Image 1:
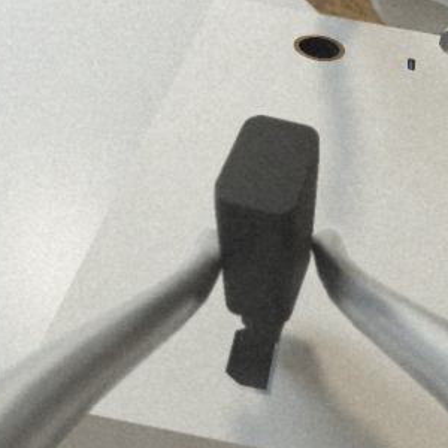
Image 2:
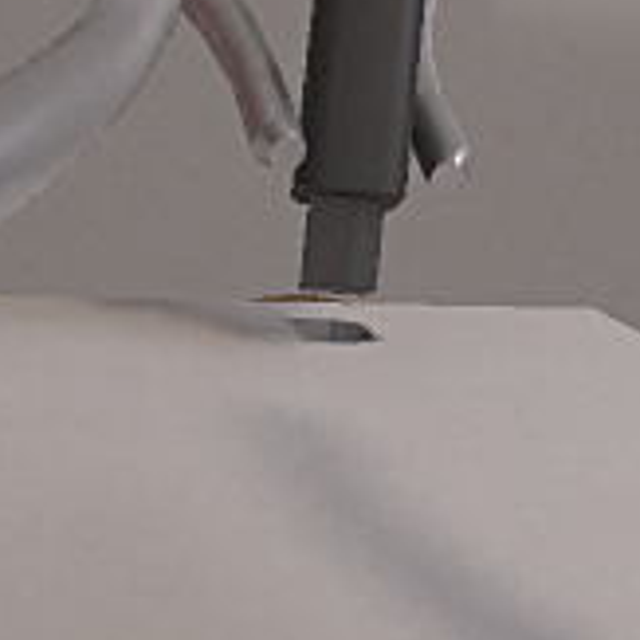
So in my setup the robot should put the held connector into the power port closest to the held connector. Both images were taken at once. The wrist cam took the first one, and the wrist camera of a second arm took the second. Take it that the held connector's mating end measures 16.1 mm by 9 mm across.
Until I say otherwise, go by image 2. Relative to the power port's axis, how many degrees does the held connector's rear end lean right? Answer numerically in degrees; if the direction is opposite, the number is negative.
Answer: +2
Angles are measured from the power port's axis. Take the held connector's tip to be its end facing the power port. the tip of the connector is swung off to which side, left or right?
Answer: left
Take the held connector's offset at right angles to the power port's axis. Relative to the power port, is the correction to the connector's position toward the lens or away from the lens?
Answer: Away from the lens
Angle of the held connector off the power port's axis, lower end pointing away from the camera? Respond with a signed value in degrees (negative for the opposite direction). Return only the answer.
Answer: -12
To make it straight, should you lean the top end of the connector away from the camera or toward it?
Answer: toward
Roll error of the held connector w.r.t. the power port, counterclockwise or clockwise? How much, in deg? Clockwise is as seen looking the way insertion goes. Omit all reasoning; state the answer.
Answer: Clockwise, 8°
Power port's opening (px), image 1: (251, 355)
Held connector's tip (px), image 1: (269, 306)
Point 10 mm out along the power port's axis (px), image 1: (255, 326)
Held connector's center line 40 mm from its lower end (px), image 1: (268, 192)
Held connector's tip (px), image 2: (336, 290)
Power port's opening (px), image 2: (334, 330)
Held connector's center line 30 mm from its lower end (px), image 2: (361, 60)
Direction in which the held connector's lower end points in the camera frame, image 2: [-0.09, 0.97, -0.21]
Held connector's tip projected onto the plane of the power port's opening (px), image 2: (333, 343)
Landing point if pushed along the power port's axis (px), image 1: (266, 326)
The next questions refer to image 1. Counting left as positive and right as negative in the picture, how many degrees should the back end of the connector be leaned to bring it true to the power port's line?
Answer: -5°
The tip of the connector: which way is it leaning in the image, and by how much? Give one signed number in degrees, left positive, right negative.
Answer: -5°
